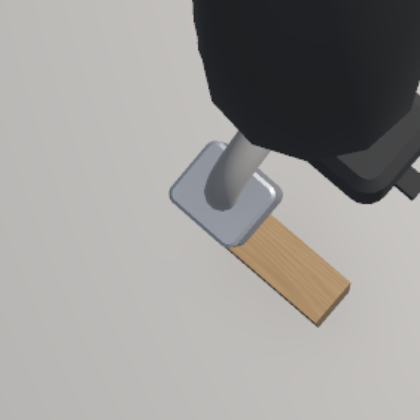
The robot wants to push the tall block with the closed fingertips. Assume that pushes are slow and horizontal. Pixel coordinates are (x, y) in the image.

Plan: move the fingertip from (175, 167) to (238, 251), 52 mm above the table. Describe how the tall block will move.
It slides, and turns counterclockwise by about 10° (seen from above).
